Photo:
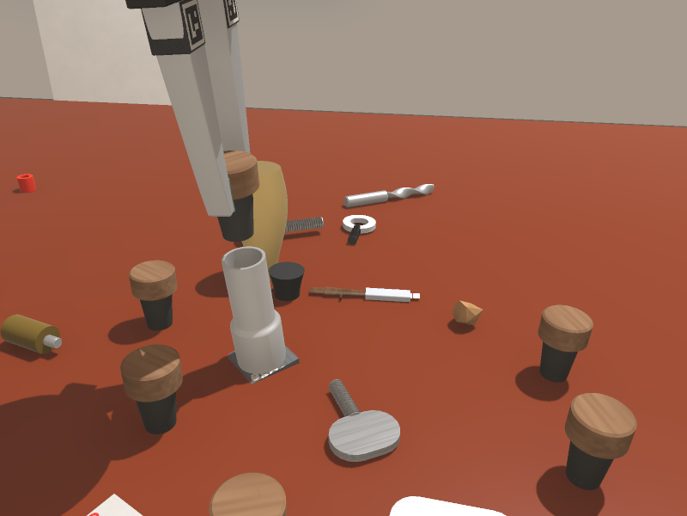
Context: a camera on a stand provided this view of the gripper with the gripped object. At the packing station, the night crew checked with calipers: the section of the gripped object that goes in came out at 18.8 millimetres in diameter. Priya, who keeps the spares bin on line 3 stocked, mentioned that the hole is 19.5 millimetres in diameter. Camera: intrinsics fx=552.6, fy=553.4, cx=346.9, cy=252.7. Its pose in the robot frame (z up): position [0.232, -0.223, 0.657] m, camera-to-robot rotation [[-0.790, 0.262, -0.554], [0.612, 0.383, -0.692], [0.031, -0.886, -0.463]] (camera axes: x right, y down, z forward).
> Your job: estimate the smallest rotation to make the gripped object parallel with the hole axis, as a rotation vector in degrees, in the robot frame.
[2, 1, 0]

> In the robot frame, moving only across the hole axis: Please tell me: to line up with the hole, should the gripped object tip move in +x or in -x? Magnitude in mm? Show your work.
Move right ≈ 0.4 mm, along [-0.91, 0.40, 0.11]
Move away from the camera ≈ 3.1 mm, along [-0.39, -0.92, 0.05]
x: 0.4 × -0.91 + 3.1 × -0.39 = -1.6 mm
=> 1.6 mm -x

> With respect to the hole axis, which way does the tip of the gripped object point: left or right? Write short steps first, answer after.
Tip at (238, 233)
30 mm back along its center line: (230, 178)
If it were straight, that would be at (227, 178)
The difference has a component of 2.2 px right
At about 2.18 px/mm, that's 2.2 / 2.18 = 1.0 mm
Its back end leans asin(1.0 / 30) = 2° that way, so its tip points left
=> Left

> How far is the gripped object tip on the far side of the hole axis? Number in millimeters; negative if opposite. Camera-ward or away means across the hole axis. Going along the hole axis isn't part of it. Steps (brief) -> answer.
Tip at (238, 233), hole at (243, 257)
Gap along the axis ≈ 15.9 mm
Pushed straight in, it lands at (243, 260)
Its miss has a component of 3.1 px towards the camera
Scale that way ≈ 1.0 px/mm
Offset = 3.1 / 1.0 = 3.1 mm
=> -3.1

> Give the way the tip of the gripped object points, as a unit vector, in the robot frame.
[-0.09, -0.04, -0.99]

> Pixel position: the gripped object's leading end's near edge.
(239, 241)

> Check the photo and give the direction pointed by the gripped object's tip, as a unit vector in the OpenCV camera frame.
[0.02, 0.84, 0.54]

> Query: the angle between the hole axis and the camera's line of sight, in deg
59

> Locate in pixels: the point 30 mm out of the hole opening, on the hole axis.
(233, 205)
